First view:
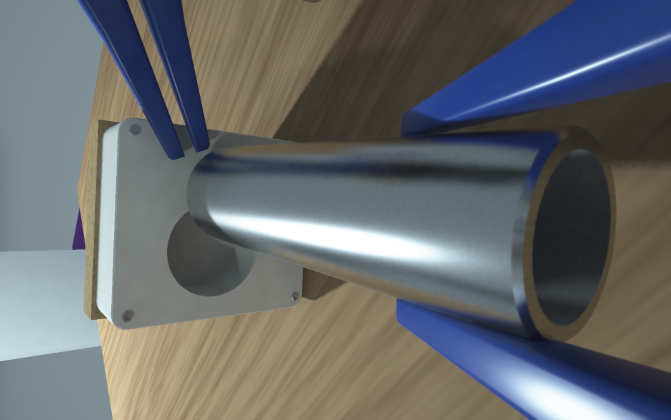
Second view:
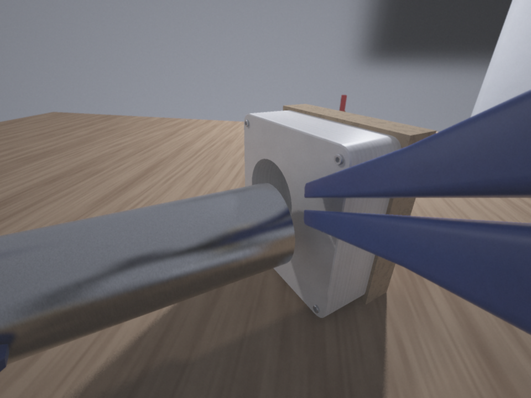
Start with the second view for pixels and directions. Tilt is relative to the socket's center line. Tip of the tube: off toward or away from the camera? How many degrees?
Toward, 2°
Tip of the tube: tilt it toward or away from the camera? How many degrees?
Away, 2°
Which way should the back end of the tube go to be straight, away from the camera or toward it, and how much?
Toward the camera, 2 degrees.
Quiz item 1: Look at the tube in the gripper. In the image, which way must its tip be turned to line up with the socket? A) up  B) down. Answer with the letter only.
A
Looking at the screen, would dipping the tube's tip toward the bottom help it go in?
No
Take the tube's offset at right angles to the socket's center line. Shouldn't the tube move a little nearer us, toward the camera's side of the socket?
No
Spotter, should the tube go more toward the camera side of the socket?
No
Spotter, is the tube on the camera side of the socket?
Yes
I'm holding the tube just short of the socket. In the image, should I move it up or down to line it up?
up
